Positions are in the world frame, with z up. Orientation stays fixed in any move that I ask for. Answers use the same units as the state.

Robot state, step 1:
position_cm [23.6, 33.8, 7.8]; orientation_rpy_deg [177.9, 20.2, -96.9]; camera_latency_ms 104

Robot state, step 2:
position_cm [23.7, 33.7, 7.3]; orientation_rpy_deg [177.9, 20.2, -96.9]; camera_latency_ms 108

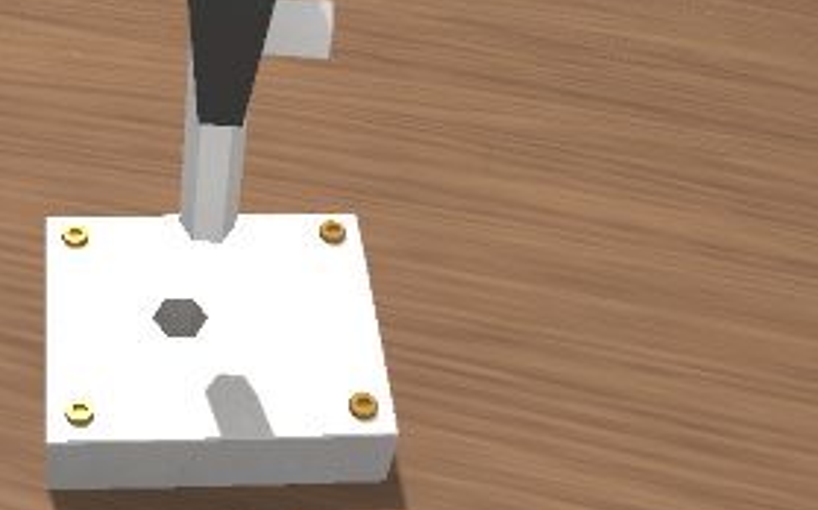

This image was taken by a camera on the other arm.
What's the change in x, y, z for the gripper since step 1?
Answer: [0.1, -0.1, -0.5]

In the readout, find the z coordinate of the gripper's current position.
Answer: 7.3 cm

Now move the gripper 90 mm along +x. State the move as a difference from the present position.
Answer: [9.0, 0.0, 0.0]
